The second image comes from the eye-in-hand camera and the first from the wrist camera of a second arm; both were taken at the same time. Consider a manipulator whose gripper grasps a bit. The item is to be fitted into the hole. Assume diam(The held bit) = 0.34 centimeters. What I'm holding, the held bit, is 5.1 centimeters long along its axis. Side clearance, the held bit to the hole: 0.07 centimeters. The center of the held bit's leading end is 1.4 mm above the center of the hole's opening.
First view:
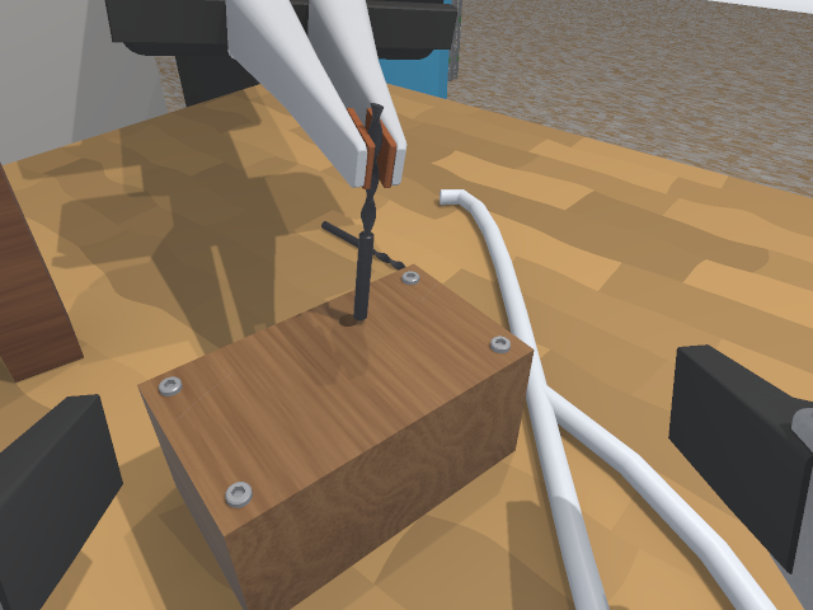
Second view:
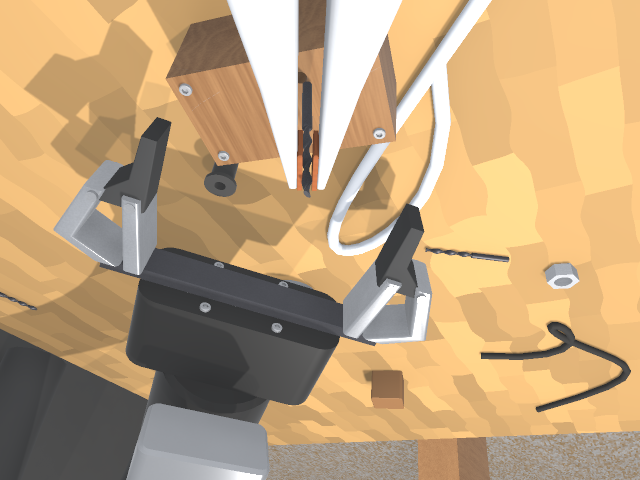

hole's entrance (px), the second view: [300, 77]
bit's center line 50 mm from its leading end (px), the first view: [376, 111]
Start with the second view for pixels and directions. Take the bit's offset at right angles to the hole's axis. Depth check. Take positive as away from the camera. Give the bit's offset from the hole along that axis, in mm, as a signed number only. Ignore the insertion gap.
+1.2
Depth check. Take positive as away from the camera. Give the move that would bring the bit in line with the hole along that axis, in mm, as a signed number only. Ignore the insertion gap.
-1.2
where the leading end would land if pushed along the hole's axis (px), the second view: [307, 82]
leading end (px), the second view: [307, 84]
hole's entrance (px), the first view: [348, 320]
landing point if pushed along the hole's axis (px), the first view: [360, 321]
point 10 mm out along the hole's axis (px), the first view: [346, 287]
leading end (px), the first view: [360, 317]
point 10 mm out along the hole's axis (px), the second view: [296, 95]
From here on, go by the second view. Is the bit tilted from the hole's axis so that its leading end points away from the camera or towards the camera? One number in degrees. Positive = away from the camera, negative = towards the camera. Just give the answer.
1
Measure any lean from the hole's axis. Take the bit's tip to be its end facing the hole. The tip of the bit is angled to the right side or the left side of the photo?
It is angled to the left side.
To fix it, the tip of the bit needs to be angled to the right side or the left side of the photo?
It needs to be angled to the right side.
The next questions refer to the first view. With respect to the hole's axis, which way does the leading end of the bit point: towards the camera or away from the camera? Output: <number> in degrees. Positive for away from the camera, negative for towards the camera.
-2
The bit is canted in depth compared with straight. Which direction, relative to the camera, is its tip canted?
Toward the camera
